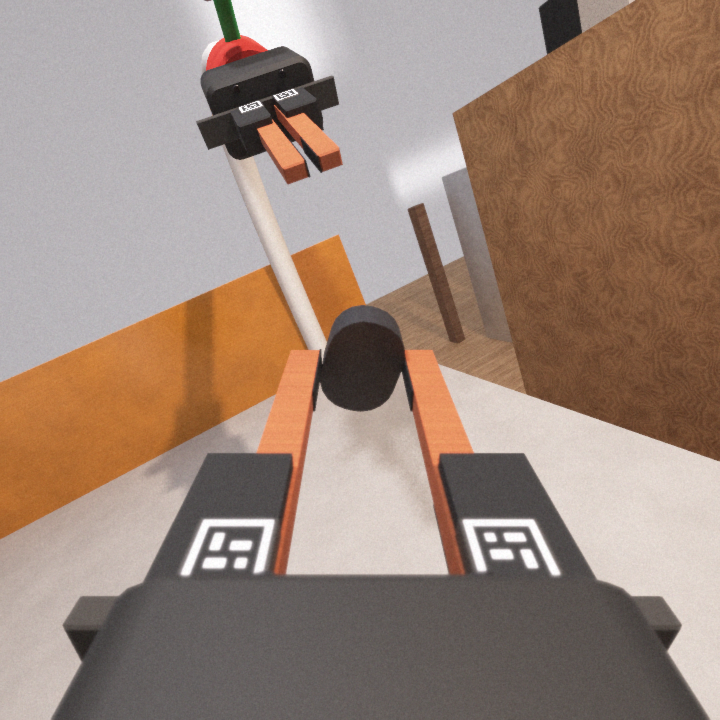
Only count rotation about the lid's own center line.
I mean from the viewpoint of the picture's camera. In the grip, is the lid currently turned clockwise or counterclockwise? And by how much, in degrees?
17.0 deg clockwise
